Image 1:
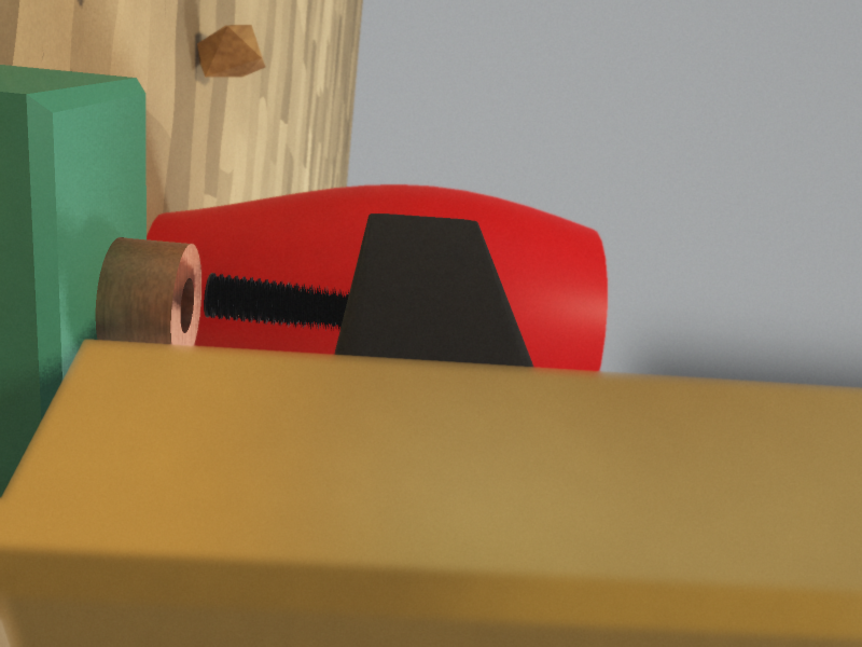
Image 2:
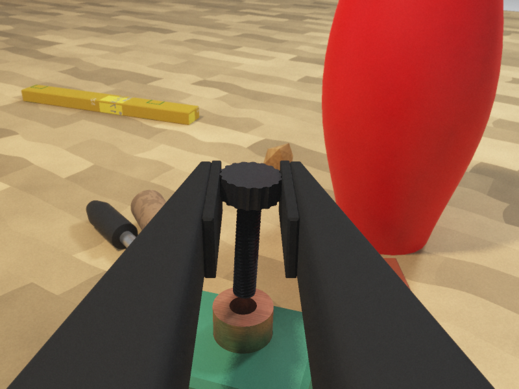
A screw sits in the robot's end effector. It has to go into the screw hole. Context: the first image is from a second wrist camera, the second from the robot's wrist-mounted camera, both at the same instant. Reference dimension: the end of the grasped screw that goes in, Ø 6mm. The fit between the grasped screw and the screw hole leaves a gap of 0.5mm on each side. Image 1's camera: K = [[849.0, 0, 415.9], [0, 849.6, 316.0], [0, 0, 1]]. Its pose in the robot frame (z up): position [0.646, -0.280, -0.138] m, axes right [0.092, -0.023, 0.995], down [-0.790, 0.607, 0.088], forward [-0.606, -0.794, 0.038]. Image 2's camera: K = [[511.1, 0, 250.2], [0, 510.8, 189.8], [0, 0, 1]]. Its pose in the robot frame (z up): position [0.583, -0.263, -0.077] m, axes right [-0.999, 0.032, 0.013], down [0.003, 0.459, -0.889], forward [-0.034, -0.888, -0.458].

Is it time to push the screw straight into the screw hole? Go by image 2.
No. Swing the screw's rear end 2° left, pivoting on its tip. Shift the screw 3.0 mm to the near side. Then slide it straight in.
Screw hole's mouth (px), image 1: (187, 305)
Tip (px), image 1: (208, 295)
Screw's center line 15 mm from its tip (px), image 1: (325, 308)
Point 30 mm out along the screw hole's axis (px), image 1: (426, 326)
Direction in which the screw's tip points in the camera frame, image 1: [-0.99, -0.11, -0.07]
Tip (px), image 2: (244, 291)
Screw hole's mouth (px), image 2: (243, 305)
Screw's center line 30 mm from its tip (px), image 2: (250, 187)
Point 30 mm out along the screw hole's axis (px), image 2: (244, 201)
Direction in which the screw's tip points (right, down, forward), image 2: [-0.05, 0.89, 0.45]
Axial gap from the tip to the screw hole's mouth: 1.9 mm
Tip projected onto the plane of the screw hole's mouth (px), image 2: (244, 297)
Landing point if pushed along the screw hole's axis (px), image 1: (193, 293)

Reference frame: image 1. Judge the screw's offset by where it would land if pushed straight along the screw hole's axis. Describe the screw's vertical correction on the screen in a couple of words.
Move it down

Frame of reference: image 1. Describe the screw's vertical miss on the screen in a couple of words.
Too far up

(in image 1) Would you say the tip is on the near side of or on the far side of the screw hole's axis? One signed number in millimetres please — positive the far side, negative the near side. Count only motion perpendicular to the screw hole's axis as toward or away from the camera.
2.6
